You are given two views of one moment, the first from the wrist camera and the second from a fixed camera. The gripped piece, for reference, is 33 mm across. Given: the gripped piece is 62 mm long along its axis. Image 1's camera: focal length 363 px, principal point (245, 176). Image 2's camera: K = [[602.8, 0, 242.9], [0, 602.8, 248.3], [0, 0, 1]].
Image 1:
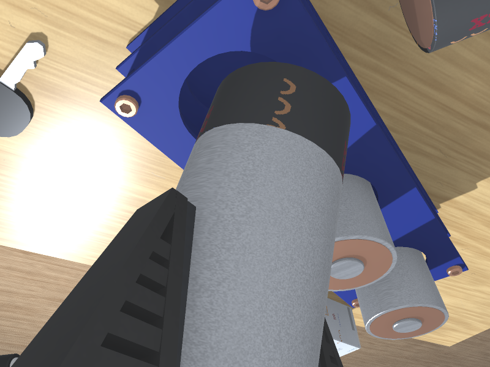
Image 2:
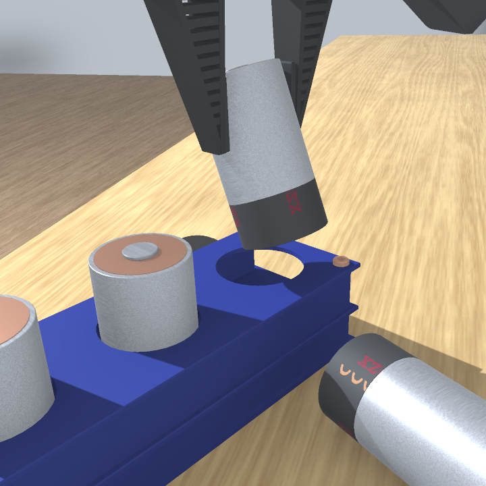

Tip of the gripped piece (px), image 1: (280, 116)
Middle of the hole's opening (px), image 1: (239, 108)
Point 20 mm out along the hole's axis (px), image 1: (240, 153)
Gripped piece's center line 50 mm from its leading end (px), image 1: (222, 329)
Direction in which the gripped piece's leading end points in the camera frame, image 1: [0.25, -0.82, 0.52]
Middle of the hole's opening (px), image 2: (259, 264)
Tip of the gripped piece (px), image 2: (285, 235)
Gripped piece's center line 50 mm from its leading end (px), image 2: (244, 103)
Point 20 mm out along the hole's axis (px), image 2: (258, 217)
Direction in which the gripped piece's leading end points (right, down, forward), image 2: [0.31, 0.93, 0.19]
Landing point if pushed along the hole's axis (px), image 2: (285, 273)
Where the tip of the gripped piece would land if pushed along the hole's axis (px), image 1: (275, 82)

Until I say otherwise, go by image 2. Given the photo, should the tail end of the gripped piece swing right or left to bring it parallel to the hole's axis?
Right

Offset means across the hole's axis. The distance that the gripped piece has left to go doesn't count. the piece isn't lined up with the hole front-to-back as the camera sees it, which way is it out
forward, toward the camera

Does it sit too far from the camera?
No.

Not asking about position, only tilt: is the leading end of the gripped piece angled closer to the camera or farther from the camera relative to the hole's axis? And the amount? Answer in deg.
Closer, 13.3°

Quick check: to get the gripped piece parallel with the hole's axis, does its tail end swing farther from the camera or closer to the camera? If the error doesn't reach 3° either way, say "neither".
Closer

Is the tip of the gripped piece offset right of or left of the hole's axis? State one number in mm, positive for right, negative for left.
10.1

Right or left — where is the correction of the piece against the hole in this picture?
Left

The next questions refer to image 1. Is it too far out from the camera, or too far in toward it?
Too far in toward the camera, 7.4 mm.
